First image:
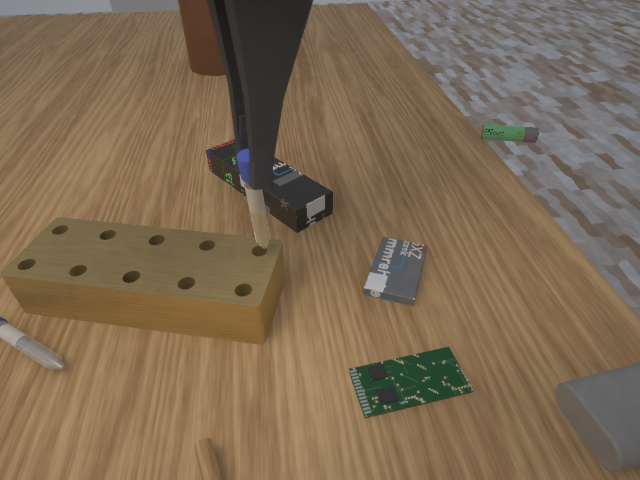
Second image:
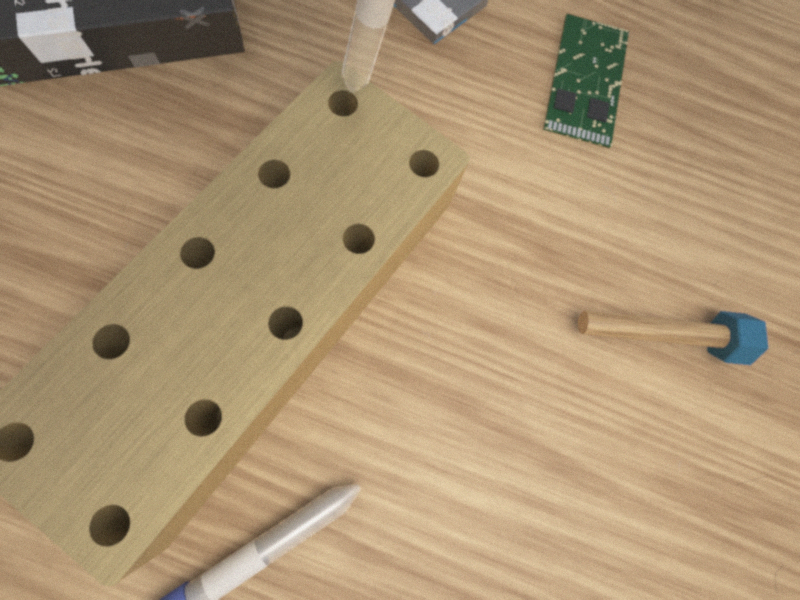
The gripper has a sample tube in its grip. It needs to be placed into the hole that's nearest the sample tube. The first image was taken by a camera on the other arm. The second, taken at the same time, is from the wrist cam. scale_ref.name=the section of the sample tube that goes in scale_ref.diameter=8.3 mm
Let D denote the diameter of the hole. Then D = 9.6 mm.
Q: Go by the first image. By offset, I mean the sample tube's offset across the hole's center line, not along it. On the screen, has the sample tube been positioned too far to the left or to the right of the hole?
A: It has been positioned too far to the right.

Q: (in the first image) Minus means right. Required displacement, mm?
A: 3.3 mm

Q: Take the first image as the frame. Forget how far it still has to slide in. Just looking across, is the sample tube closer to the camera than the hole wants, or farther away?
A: closer

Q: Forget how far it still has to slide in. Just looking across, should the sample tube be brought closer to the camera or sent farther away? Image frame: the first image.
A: farther away

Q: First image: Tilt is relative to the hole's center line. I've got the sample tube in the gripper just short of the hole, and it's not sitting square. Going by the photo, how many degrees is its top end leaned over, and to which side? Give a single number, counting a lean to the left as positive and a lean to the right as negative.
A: 3°

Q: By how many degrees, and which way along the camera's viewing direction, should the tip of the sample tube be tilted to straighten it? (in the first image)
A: 10° toward the camera

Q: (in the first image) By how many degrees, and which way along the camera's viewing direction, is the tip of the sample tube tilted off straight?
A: 10° away from the camera
